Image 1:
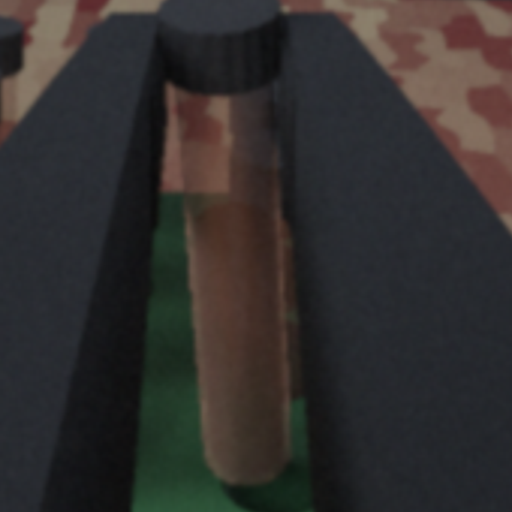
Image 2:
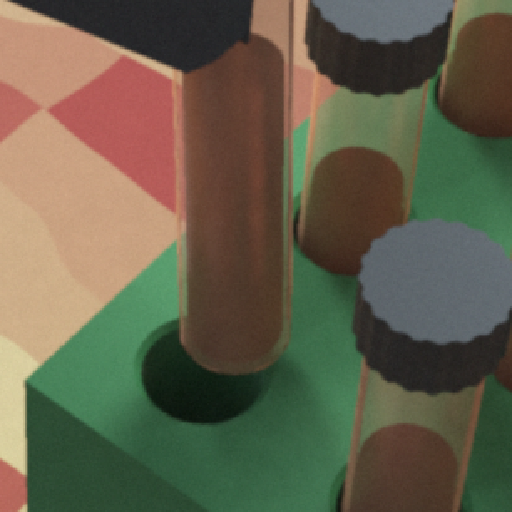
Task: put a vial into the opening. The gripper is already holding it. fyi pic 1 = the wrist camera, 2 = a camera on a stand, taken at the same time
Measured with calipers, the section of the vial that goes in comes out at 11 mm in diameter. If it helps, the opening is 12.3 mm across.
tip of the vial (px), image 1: x=248, y=456
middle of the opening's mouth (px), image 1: x=274, y=482
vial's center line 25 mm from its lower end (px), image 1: x=238, y=296
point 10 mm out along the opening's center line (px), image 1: x=278, y=413
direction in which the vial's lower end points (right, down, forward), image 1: [0.06, 0.92, 0.39]
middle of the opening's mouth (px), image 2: x=202, y=369
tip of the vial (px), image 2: x=235, y=339
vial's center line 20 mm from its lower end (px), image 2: x=234, y=188
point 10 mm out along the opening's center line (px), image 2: x=206, y=309
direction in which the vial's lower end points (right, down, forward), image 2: [0.08, 0.73, 0.68]
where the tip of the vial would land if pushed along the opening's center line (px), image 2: x=234, y=356
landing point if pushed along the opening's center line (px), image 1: x=247, y=475
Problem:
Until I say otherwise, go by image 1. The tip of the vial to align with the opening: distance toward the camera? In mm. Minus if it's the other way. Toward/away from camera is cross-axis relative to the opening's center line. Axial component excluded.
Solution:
1
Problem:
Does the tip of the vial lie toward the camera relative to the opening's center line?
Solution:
no
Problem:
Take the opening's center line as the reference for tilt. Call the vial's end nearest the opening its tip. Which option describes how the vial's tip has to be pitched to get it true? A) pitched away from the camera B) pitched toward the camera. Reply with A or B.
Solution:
B
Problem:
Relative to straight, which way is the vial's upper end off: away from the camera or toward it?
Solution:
Its upper end is off toward the camera.
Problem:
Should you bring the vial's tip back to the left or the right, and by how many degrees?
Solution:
The left, 5°
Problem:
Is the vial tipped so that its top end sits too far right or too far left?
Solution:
left
